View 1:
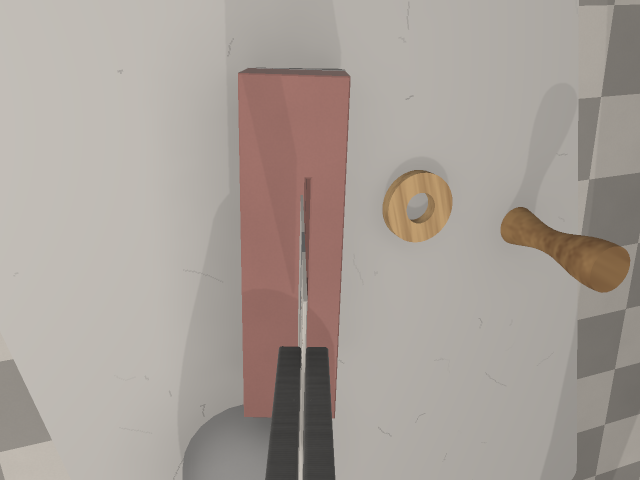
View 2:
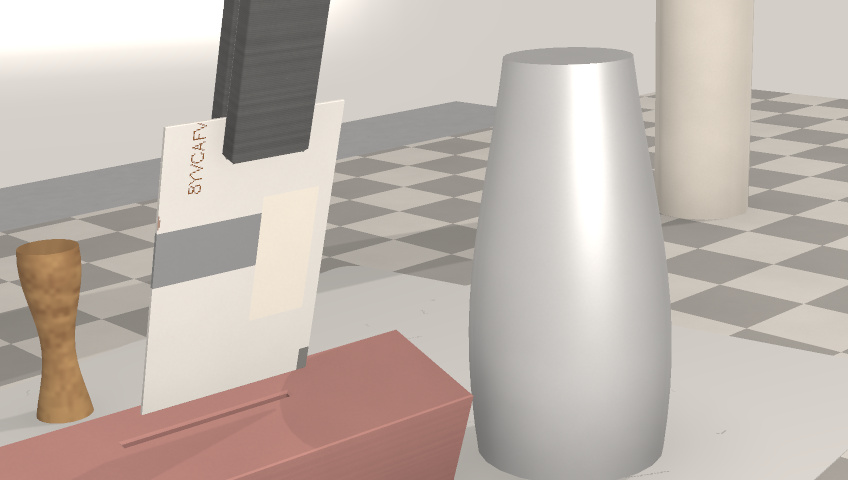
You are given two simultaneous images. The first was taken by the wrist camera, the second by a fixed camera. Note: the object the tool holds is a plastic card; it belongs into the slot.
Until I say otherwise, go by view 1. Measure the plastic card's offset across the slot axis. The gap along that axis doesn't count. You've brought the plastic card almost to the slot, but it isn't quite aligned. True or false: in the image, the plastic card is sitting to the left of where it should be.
True
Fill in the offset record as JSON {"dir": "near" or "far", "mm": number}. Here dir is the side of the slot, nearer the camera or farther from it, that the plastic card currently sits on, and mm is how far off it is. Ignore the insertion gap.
{"dir": "far", "mm": 3.0}
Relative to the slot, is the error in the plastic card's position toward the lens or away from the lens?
Away from the lens
